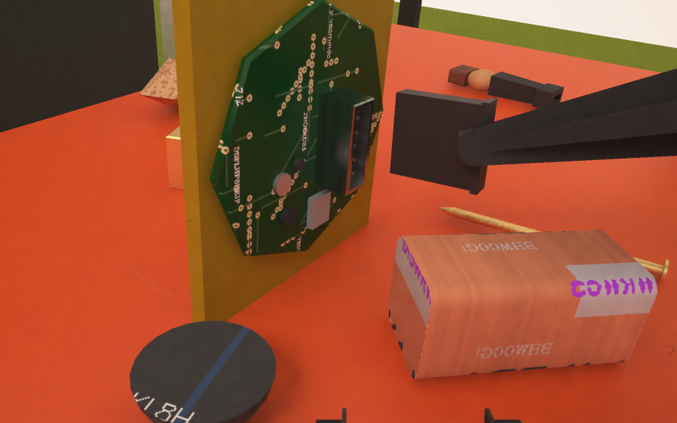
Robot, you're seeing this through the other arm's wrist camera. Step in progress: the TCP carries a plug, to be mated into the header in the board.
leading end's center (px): (397, 131)
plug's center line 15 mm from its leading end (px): (445, 140)
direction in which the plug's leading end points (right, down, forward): [-0.86, -0.23, 0.46]
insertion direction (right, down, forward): [-0.81, -0.34, 0.48]
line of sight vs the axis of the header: 61.1°
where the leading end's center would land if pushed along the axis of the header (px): (385, 127)
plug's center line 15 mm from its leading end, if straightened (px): (443, 145)
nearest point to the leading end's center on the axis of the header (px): (372, 152)
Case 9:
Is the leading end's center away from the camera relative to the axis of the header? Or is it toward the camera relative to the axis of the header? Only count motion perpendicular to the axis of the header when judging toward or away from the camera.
away
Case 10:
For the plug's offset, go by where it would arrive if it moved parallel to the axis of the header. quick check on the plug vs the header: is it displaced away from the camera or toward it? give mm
away from the camera, 10 mm
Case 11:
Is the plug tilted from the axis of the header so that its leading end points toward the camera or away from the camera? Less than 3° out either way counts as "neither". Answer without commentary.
neither
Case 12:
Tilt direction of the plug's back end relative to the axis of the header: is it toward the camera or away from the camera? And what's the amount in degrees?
away, 2.4°
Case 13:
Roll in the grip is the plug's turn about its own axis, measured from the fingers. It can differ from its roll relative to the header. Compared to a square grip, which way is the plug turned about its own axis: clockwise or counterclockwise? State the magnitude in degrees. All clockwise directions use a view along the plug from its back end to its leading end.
counterclockwise, 9.5°
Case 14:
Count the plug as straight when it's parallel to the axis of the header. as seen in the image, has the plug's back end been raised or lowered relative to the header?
it's been raised.
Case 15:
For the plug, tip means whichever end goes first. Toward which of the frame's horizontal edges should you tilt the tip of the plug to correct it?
Toward the top edge
